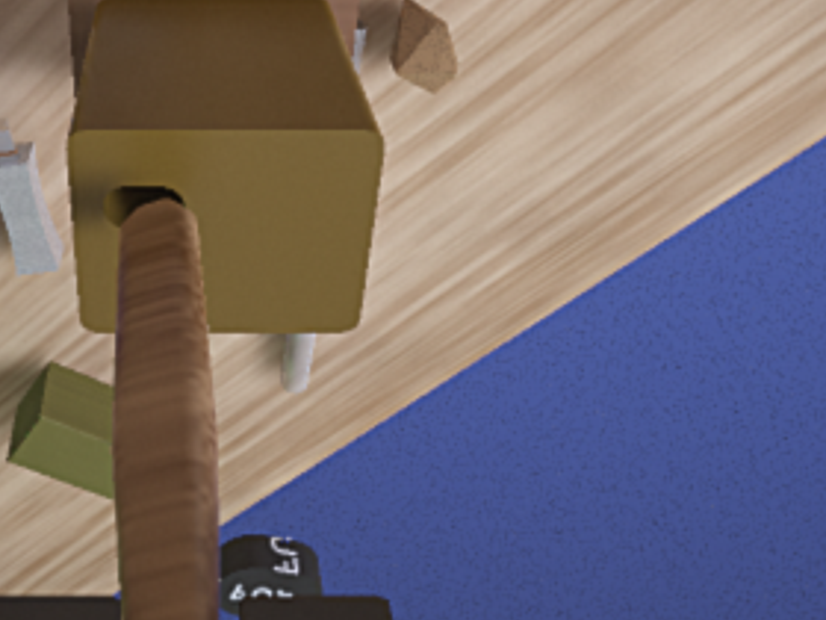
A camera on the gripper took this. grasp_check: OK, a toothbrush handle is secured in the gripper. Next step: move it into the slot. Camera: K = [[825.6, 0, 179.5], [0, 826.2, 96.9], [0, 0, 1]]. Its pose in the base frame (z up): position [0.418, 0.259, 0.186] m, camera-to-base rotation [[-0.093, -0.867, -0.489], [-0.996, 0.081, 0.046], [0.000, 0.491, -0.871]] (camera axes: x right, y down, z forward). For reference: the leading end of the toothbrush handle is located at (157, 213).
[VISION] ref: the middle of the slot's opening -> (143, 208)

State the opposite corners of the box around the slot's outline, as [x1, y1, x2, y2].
[102, 185, 184, 229]
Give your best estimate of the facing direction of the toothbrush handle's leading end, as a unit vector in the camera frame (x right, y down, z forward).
[-0.04, -0.49, 0.87]
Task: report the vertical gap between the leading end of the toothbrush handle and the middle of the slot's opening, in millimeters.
3 mm
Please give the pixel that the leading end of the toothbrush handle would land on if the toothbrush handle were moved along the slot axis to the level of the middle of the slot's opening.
(157, 203)
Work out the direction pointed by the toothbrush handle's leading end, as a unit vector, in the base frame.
[0.00, 0.04, -1.00]
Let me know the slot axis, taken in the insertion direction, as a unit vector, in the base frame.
[0.00, 0.00, -1.00]
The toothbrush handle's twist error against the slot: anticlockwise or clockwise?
The twist error is anticlockwise.
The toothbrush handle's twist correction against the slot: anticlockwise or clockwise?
The twist correction is clockwise.
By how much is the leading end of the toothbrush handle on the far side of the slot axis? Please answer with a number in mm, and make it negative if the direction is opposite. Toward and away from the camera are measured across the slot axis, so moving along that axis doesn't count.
-1
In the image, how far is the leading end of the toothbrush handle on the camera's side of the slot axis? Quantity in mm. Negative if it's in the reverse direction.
1
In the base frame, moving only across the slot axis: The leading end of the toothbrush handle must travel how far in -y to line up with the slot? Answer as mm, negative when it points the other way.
-2
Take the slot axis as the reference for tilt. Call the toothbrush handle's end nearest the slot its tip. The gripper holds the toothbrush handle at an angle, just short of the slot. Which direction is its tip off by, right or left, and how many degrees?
Left, 2 degrees
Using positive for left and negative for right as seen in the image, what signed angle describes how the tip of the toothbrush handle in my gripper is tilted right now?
2°
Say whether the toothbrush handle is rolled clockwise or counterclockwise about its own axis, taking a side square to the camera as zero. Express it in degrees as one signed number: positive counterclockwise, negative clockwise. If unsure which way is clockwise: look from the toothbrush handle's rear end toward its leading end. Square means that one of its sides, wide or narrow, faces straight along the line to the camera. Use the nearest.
18
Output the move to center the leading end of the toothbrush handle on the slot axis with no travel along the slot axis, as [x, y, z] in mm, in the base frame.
[-0.7, 2.3, 0.0]
